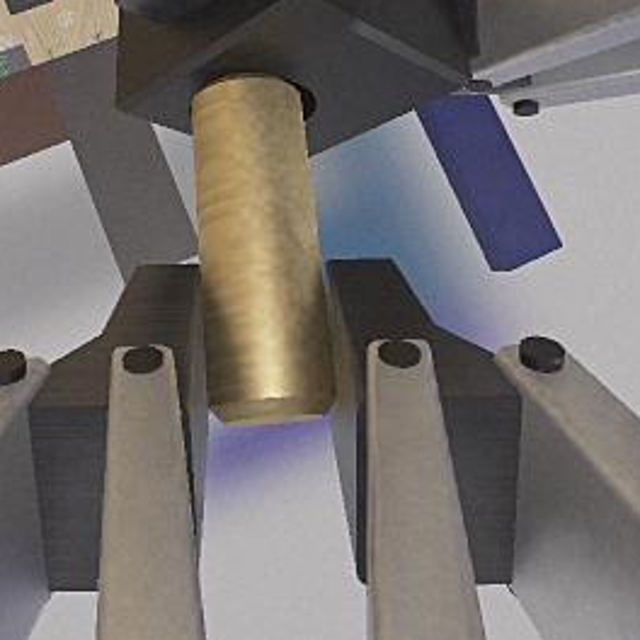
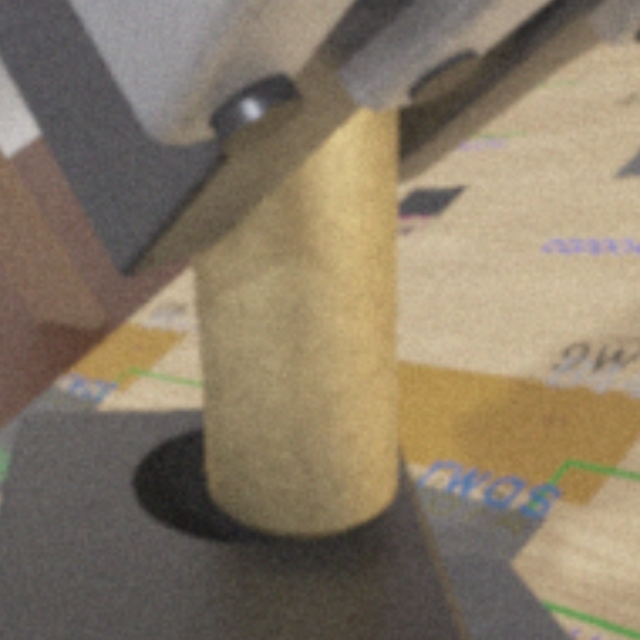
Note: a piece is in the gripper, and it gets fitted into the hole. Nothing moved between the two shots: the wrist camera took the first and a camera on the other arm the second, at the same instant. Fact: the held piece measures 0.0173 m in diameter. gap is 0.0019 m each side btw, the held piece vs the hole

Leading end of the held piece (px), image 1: (244, 92)
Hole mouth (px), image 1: (252, 108)
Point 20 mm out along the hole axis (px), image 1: (259, 223)
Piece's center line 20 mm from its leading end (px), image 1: (255, 213)
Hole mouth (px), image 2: (241, 478)
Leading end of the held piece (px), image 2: (302, 496)
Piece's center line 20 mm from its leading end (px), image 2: (295, 299)
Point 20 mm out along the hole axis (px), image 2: (240, 288)
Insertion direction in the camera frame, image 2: [0.03, 0.92, 0.38]
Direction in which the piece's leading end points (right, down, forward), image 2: [0.08, 0.92, 0.37]
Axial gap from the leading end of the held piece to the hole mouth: 1 mm
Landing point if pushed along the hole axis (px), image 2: (302, 501)
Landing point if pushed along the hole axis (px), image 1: (244, 89)
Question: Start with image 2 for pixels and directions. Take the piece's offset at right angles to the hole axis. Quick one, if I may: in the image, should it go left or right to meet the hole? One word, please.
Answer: left
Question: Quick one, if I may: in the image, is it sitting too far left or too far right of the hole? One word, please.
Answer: right
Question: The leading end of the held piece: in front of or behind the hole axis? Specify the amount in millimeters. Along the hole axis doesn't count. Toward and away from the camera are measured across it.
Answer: 4 mm in front
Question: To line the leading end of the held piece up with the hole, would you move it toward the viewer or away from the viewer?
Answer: Away
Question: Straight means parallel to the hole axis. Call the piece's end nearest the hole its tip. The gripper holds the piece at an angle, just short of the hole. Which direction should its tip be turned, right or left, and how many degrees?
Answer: Left, 3 degrees
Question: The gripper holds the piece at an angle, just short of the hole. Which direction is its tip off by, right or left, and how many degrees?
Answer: Right, 3 degrees
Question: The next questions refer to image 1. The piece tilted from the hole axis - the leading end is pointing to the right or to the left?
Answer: Left
